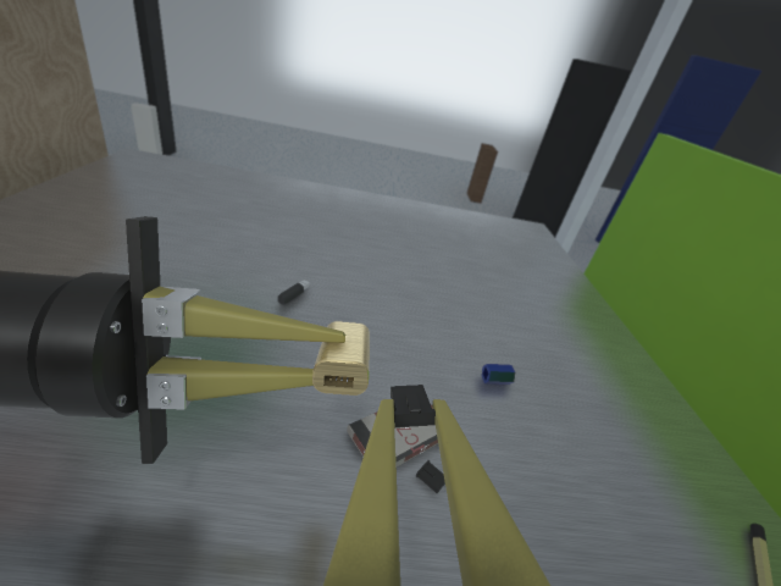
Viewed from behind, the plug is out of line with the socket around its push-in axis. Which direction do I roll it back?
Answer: Clockwise
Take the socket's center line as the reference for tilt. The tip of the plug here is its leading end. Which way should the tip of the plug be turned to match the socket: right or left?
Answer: Right
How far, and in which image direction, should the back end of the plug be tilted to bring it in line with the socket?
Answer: 4° to the left
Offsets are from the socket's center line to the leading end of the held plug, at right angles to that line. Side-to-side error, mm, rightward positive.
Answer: 29 mm
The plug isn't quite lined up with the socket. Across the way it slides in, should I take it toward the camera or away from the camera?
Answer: away
